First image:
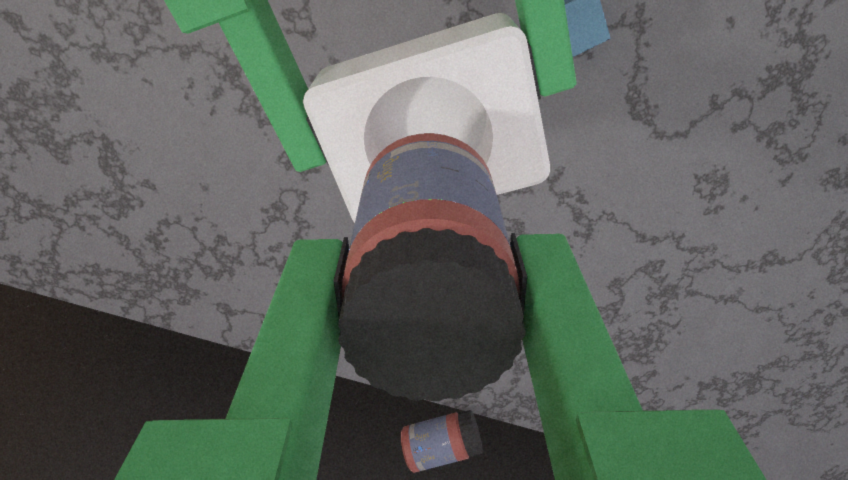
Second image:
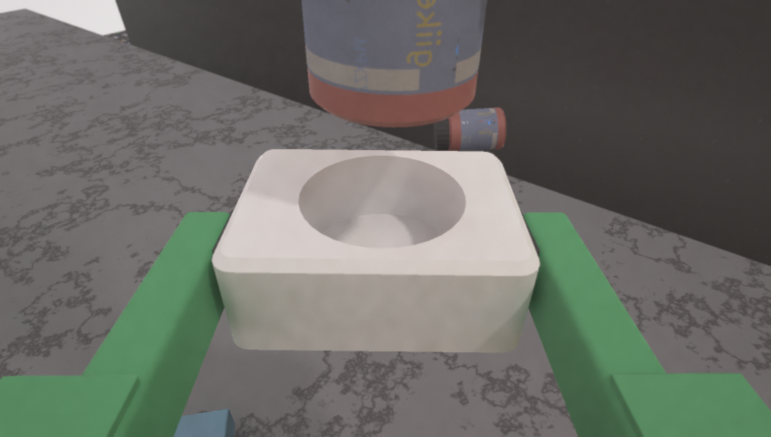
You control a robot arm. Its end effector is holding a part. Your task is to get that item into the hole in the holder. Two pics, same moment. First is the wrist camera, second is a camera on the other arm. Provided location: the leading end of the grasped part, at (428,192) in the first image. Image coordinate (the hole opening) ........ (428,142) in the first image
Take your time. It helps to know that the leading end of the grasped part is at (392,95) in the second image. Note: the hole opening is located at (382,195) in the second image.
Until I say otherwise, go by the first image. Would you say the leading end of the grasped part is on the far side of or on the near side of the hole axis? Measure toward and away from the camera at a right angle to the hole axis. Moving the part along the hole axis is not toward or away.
far side

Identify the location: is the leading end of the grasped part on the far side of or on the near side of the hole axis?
far side
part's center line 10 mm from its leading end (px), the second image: (392,55)
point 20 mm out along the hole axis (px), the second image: (382,128)
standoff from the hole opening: 25.9 mm
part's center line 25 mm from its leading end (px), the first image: (429,233)
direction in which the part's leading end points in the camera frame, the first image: [0.00, -0.53, 0.85]
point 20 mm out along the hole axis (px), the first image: (429,165)
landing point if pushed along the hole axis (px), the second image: (390,183)
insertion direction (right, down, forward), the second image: [-0.01, 0.81, 0.59]

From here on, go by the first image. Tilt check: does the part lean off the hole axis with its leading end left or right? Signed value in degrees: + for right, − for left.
0

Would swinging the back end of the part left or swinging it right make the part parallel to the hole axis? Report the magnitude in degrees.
0°
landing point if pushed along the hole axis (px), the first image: (427,160)

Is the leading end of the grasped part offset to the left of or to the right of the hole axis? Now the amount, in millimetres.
0.5 mm left
